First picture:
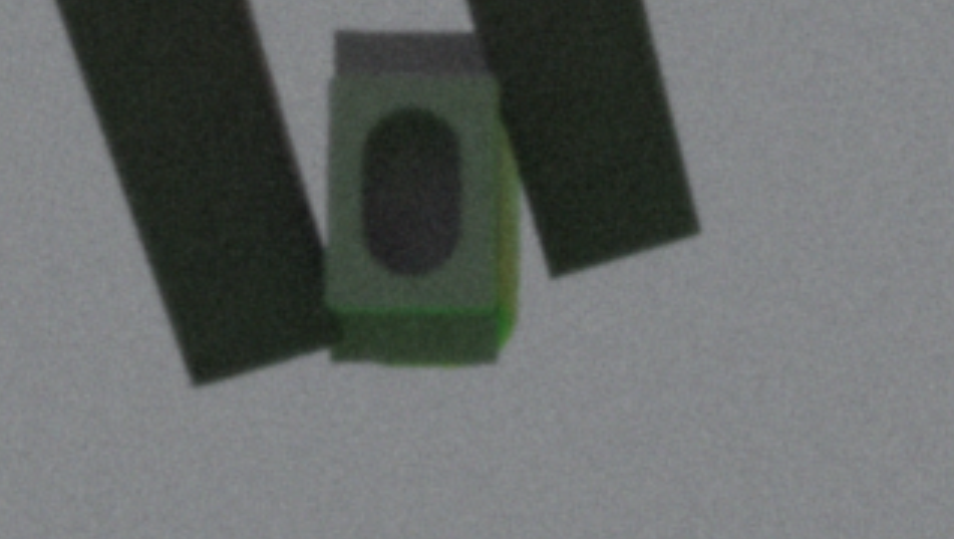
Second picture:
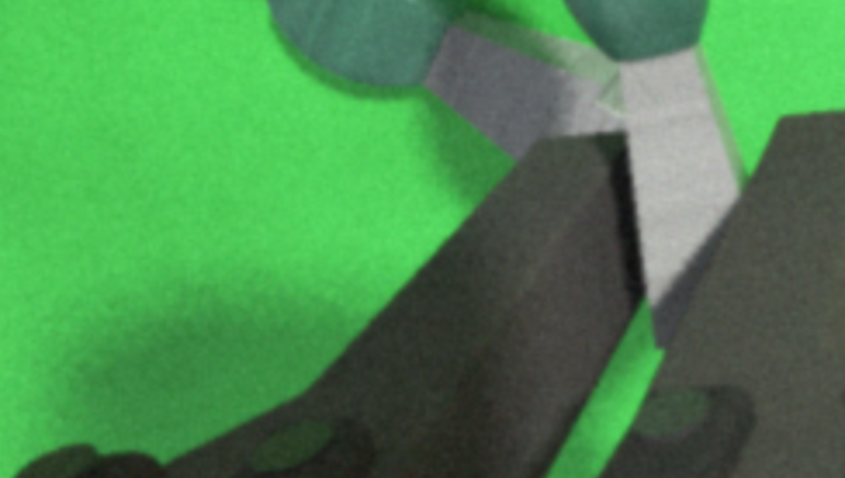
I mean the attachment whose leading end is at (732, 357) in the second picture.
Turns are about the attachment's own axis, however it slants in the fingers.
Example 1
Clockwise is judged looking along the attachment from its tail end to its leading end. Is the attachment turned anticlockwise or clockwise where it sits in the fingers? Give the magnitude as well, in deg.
17.6 degrees anticlockwise

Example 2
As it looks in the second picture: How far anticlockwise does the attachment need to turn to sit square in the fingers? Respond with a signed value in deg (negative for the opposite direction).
-17.6
